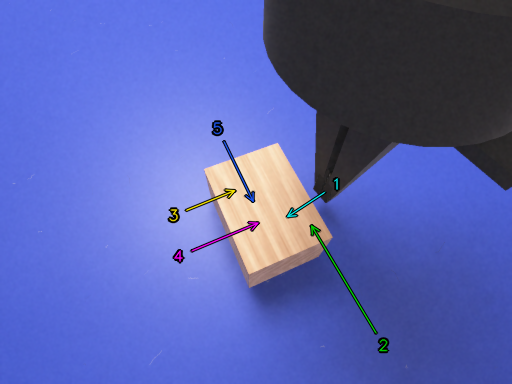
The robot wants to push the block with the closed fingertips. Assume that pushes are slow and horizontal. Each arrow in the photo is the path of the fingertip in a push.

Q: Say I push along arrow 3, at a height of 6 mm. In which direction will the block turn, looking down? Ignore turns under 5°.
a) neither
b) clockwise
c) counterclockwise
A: b

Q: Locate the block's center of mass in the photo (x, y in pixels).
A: (263, 214)
